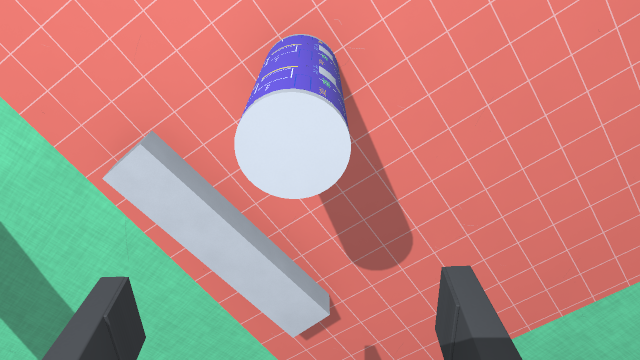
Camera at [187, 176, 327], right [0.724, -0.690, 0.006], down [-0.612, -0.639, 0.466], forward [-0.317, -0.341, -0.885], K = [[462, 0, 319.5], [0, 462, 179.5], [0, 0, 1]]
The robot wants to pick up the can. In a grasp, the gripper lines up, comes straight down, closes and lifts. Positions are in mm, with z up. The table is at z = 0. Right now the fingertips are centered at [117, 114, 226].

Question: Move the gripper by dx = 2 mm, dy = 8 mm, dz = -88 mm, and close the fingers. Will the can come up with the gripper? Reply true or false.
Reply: false
